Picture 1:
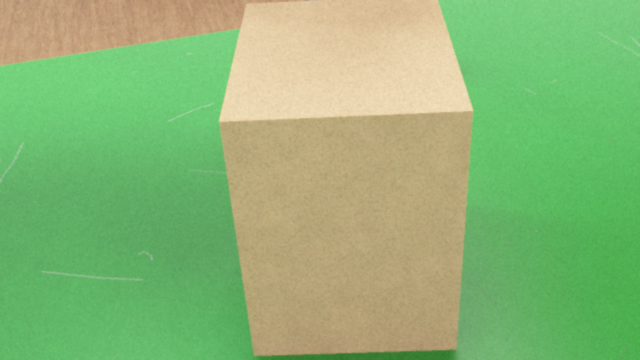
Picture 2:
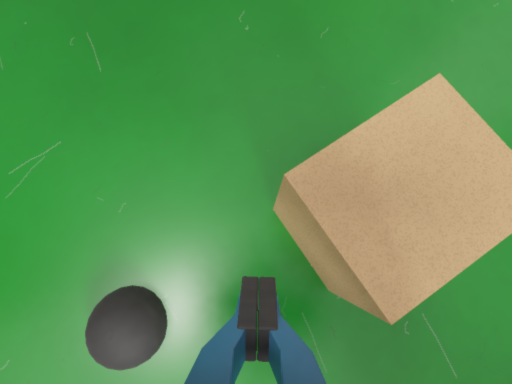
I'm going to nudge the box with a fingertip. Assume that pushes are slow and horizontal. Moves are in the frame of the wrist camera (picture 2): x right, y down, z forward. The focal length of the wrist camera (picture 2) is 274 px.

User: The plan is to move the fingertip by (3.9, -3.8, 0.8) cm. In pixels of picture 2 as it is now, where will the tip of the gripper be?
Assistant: (345, 201)

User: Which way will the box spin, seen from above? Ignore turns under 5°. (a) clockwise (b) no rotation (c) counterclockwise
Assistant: a
